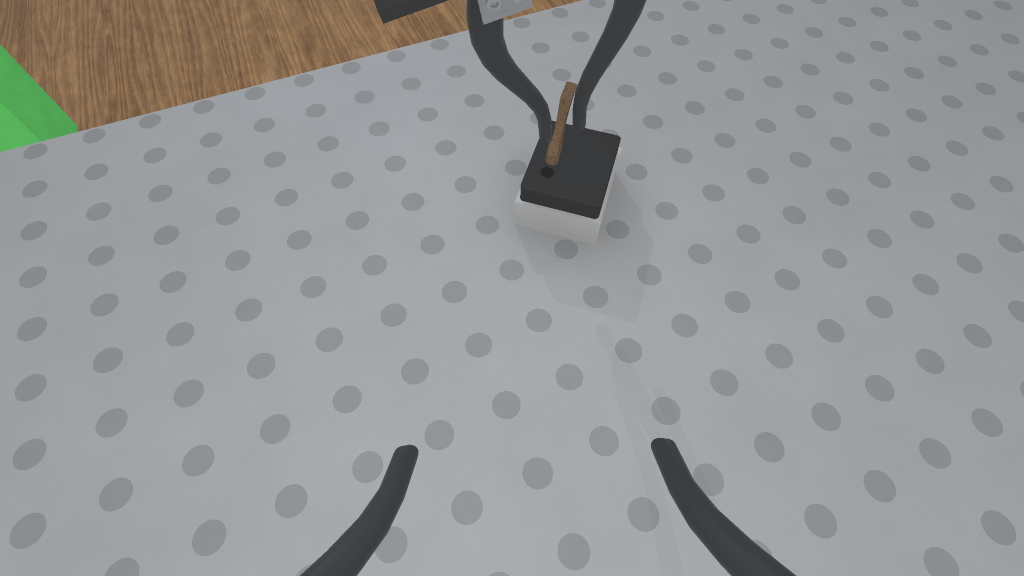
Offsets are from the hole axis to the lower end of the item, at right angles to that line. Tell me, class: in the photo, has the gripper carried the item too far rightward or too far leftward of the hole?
It has carried it too far rightward.

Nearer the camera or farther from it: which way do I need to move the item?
Farther from it.

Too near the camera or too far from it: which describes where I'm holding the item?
Too near the camera.

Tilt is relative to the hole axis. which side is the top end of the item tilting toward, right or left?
right
